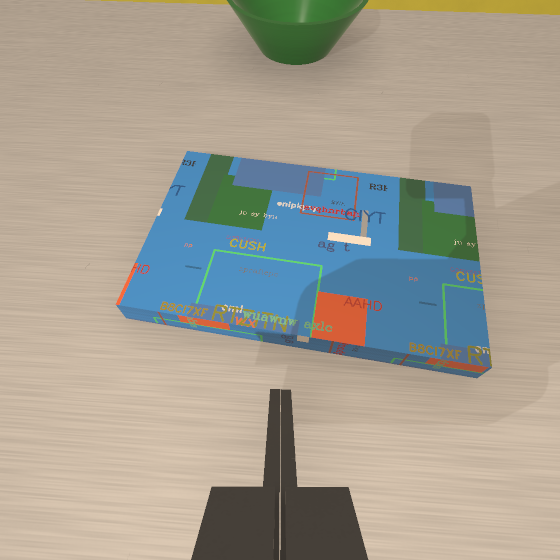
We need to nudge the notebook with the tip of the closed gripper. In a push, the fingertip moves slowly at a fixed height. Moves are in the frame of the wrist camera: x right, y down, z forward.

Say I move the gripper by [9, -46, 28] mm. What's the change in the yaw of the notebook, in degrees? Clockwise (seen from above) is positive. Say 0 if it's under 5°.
0
